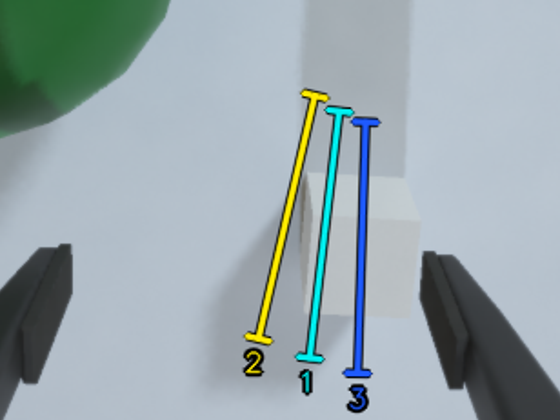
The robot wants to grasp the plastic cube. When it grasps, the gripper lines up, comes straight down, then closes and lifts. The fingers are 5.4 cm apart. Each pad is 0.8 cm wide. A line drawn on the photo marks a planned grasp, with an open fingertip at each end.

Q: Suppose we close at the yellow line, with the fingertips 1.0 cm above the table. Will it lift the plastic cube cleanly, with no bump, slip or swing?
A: No
